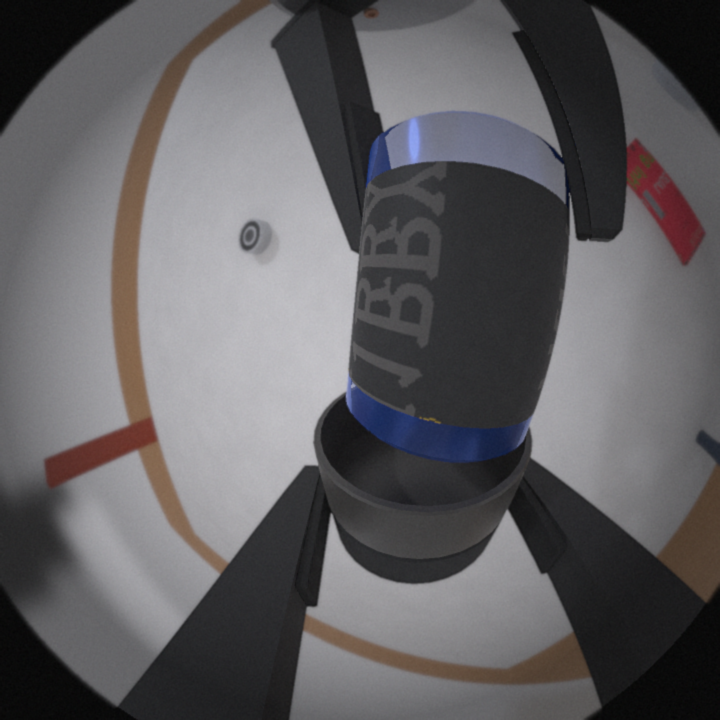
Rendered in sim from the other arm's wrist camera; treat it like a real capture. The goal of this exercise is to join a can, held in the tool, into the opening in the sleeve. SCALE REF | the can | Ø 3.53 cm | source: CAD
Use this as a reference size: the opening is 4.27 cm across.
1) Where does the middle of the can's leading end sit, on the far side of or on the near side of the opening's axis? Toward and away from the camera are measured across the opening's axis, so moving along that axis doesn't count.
Near side
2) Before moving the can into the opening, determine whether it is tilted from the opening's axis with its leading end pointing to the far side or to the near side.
Near side
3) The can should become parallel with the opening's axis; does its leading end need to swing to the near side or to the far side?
Far side
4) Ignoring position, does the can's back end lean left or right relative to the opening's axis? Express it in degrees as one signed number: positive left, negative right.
-9
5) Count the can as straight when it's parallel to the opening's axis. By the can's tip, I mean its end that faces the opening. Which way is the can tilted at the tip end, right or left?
Left
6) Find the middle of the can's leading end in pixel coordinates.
[436, 411]
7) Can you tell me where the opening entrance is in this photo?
[424, 420]
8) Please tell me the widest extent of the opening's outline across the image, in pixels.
205
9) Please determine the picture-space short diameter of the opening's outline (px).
130
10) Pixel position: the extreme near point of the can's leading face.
[437, 460]
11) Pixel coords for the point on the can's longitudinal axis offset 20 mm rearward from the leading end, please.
[457, 308]
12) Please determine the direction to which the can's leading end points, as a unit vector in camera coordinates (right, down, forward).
[-0.10, 0.95, 0.30]
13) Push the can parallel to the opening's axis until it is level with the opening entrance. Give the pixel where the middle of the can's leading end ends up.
[435, 425]
